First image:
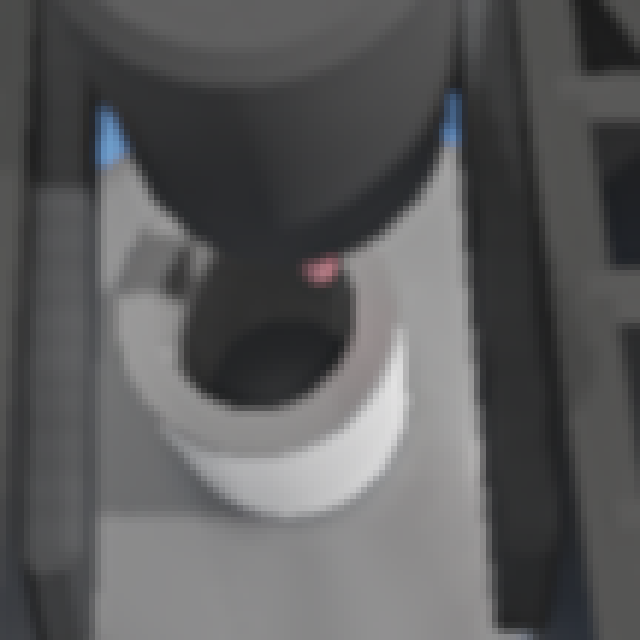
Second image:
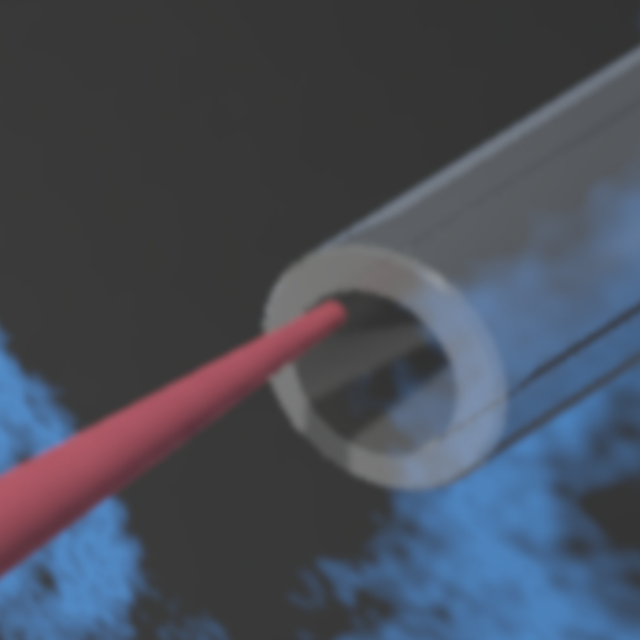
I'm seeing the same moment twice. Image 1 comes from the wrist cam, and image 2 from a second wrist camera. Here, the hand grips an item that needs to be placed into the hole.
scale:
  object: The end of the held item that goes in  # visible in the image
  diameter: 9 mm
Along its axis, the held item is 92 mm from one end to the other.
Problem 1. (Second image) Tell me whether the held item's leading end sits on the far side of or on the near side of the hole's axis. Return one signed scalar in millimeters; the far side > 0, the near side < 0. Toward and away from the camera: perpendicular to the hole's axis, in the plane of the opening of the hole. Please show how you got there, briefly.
Leading end at (333, 314), hole at (369, 375)
Gap along the axis ≈ 0.1 mm
Pushed straight in, it lands at (335, 312)
Its miss has a component of 8.7 px to the near side
Scale that way ≈ 11.39 px/mm
Offset = 8.7 / 11.39 = 0.8 mm
So: -0.8
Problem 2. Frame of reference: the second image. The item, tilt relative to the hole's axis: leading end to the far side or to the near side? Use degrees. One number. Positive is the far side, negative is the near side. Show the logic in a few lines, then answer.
If it were straight, the item would be seen about 51° from end-on
It's seen about 51° from end-on
Its back end leans 51 - 51 = 0°
So: 0
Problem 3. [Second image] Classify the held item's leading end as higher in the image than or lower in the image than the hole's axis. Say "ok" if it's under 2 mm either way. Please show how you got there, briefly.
Leading end at (333, 314), hole at (369, 375)
Gap along the axis ≈ 0.1 mm
Pushed straight in, it lands at (335, 312)
Its miss has a component of 71.0 px toward the top of the picture
Scale that way ≈ 14.65 px/mm
Offset = 71.0 / 14.65 = 4.8 mm
So: Higher
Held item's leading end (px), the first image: (319, 267)
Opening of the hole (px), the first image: (256, 312)
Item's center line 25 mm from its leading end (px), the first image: (305, 199)
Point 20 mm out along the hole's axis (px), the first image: (239, 264)
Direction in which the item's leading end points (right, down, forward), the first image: [0.02, 0.27, 0.96]
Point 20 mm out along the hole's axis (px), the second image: (131, 526)
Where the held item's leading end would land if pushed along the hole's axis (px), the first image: (319, 267)
